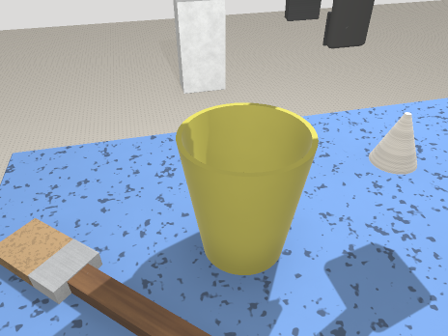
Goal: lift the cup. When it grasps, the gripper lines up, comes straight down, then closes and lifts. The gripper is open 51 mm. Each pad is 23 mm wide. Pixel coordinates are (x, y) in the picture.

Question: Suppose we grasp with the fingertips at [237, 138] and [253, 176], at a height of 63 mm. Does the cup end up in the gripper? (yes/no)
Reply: yes
